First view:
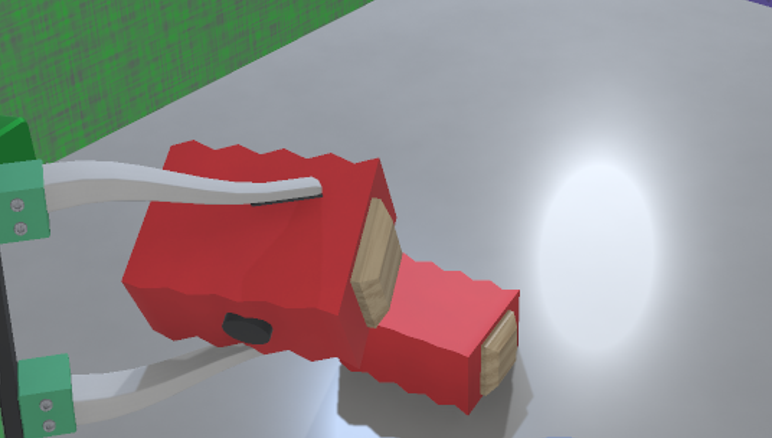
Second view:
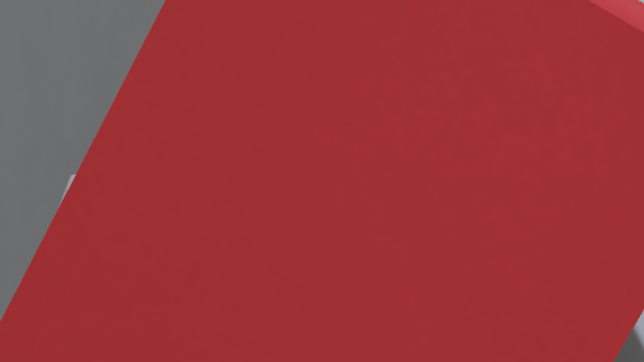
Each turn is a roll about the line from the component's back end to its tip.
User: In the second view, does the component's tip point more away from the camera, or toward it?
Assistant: away

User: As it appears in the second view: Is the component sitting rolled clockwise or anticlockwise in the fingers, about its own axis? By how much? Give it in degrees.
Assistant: clockwise, 32 degrees

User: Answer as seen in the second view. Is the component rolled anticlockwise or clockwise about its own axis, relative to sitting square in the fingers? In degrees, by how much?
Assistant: clockwise, 32 degrees

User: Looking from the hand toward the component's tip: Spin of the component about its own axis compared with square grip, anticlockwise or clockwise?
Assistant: clockwise

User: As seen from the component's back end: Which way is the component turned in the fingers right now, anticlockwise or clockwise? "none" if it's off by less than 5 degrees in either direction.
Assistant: clockwise
